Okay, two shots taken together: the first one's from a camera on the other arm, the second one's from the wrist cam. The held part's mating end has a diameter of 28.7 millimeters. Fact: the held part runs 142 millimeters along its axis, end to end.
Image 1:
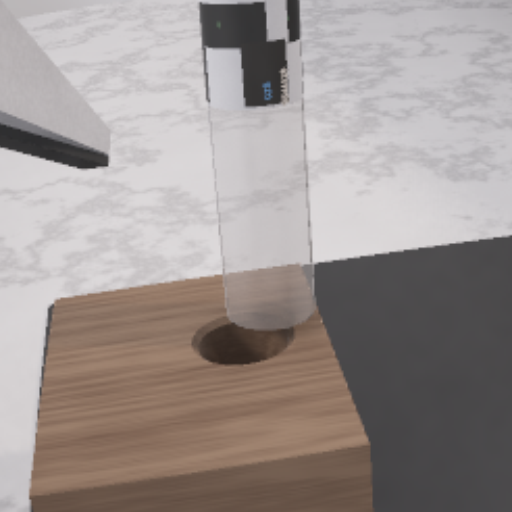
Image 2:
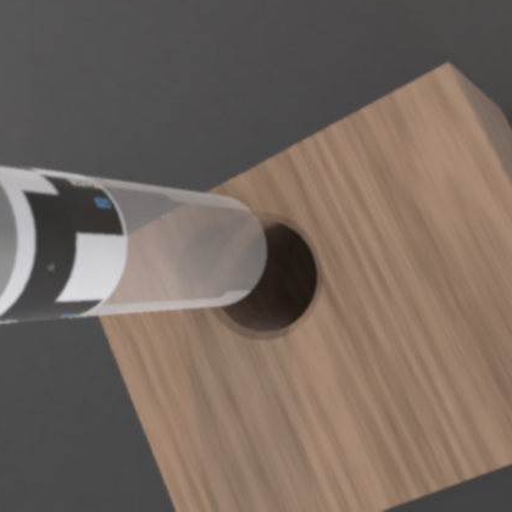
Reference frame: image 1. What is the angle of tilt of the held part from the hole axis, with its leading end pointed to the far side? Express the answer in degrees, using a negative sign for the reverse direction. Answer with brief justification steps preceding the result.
Leading end at (271, 312)
50 mm back along its center line: (260, 164)
If it were straight, that would be at (256, 166)
The difference has a component of 2.0 px to the far side
At about 1.1 px/mm, that's 2.0 / 1.1 = 1.8 mm
Its tail end leans asin(1.8 / 50) = 2° that way, so its leading end points to the near side
Final answer: -2
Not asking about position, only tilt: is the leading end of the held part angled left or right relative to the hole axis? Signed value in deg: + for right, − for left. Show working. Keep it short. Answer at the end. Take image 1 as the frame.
Leading end at (271, 312)
50 mm back along its center line: (260, 164)
If it were straight, that would be at (256, 166)
The difference has a component of 3.4 px right
At about 3.32 px/mm, that's 3.4 / 3.32 = 1.0 mm
Its tail end leans asin(1.0 / 50) = 1° that way, so its leading end points left
Final answer: -1
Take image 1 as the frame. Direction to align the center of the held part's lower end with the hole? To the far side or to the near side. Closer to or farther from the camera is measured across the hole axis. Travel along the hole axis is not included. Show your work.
Image 1: leading end at (271, 312), hole at (243, 337)
Image 2: leading end at (216, 250), hole at (260, 275)
Let g be the gap along the axis, d the offset away from image 1's camera, and s the offset to the right in image 1
s ≈ 9.9 mm
In image 1 it looks 7.0 mm out along the axis: 0.87 g + 0.49 d - 0.01 s = 7.0
In image 2 it looks 11.0 mm out along the axis: 0.35 g + 0.89 d + 0.3 s = 11.0
Solving: g = 4.0 mm, d = 7.5 mm
Final answer: near side
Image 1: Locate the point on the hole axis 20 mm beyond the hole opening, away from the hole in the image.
(236, 281)
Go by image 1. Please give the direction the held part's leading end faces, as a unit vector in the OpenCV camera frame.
[0.04, 0.88, 0.48]
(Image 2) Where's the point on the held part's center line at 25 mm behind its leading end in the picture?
(171, 249)
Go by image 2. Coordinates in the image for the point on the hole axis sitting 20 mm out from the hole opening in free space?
(231, 277)
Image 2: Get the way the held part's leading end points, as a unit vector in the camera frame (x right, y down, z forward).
[0.49, 0.04, 0.87]
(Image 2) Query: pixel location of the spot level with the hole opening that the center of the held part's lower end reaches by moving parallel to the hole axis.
(222, 250)
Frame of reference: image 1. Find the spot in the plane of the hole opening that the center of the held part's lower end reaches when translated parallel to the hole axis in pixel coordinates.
(272, 322)
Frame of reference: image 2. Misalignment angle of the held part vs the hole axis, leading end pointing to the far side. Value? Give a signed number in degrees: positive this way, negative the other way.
-2
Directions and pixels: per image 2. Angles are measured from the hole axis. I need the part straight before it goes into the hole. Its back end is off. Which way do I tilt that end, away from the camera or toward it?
Toward the camera.
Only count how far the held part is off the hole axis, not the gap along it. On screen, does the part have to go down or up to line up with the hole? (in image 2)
Down
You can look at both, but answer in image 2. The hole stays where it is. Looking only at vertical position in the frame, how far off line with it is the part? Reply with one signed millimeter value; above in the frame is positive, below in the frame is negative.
+6.6 mm
